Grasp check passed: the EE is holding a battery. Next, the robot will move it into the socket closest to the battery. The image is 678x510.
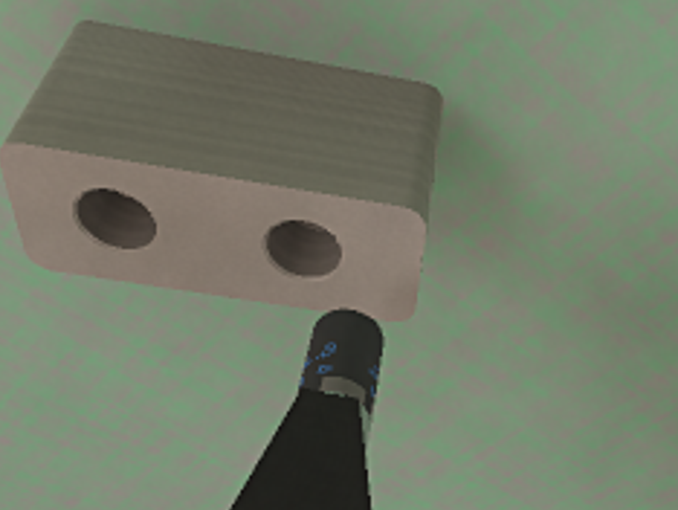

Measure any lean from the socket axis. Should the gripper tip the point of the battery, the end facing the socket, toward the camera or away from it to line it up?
Toward the camera
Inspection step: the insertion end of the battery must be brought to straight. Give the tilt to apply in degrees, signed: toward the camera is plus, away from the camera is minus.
10°
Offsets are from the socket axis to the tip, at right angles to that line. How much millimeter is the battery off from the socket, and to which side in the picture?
9.3 mm to the right
